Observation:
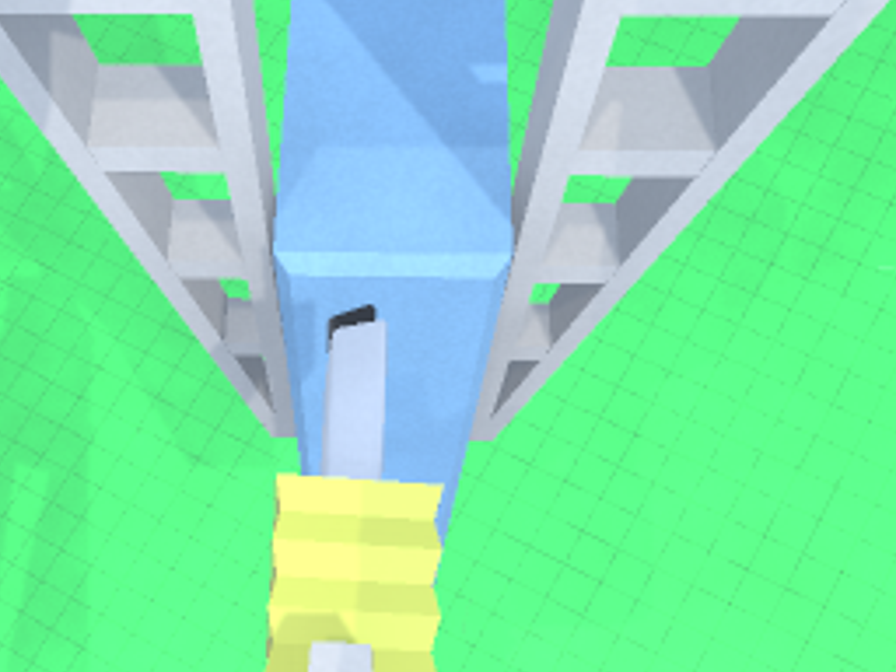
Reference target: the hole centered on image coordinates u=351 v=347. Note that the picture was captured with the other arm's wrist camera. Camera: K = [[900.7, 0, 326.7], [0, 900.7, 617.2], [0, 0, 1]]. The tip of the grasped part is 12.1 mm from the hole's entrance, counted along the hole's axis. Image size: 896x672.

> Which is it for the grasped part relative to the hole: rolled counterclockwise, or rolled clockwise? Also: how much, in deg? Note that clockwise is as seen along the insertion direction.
6° clockwise
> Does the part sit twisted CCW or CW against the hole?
It sits twisted 6° CW.
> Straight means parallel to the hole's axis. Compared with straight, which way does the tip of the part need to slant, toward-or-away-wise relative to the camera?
Away from the camera
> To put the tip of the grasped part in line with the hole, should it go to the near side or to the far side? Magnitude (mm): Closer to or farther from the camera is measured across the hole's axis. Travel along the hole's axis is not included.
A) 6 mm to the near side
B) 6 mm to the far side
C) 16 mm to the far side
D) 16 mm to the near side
C
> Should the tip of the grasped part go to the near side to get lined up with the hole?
no
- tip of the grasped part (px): (353, 356)
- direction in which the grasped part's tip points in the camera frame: [0.05, -0.98, 0.19]
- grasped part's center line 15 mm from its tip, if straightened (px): (348, 484)
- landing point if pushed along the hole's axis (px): (356, 261)
